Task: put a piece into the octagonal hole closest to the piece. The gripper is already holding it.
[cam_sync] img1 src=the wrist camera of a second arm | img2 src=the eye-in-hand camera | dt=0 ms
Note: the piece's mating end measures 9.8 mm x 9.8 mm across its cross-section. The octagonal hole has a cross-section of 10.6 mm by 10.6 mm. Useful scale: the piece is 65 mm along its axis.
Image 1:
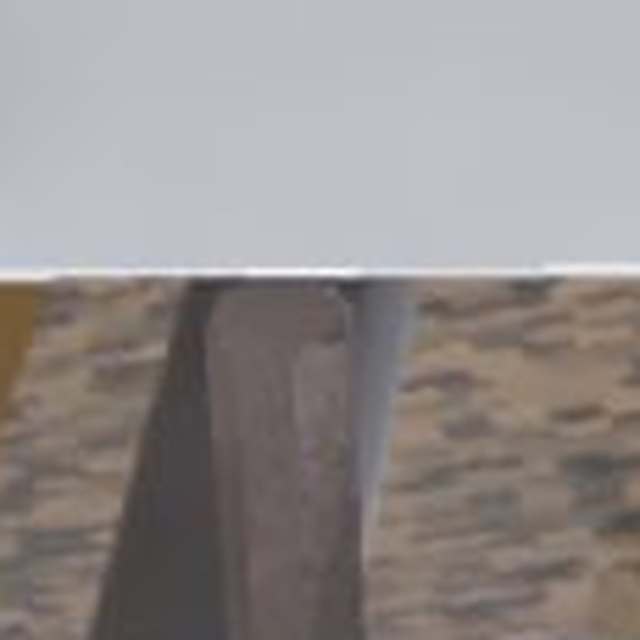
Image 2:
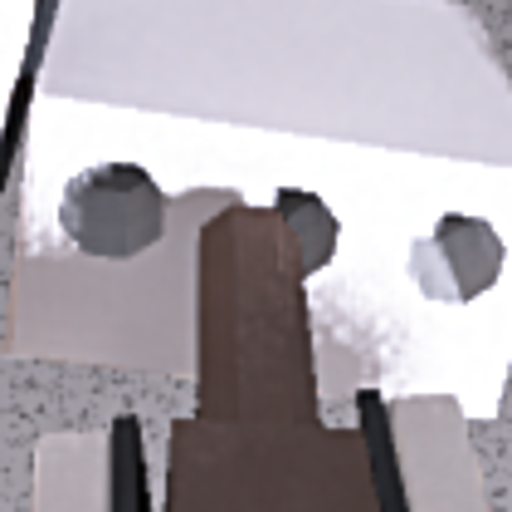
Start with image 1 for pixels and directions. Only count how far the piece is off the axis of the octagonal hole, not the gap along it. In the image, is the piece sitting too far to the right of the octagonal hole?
No
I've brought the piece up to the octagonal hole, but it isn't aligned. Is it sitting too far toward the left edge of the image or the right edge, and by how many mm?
The left edge, 5.1 mm
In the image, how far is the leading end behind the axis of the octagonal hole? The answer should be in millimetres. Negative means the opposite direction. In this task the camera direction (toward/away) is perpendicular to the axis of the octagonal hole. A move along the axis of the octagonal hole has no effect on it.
-0.9
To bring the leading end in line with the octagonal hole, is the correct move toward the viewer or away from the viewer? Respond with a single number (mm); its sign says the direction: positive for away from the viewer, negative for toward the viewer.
0.9
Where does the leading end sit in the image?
(278, 311)
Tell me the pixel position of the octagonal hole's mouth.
(341, 195)
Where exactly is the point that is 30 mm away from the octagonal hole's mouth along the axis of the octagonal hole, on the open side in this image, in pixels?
(368, 534)
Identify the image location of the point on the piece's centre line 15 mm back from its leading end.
(288, 480)
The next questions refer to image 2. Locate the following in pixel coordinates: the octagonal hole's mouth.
(287, 235)
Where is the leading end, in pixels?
(248, 249)
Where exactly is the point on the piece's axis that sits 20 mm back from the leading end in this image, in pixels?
(253, 346)
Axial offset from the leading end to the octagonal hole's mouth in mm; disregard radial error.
8.4 mm
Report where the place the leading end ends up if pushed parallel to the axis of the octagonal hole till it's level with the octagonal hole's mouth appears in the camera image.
(243, 213)
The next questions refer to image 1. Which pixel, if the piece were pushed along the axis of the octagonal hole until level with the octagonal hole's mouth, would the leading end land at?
(268, 209)
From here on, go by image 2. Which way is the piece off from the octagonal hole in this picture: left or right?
left
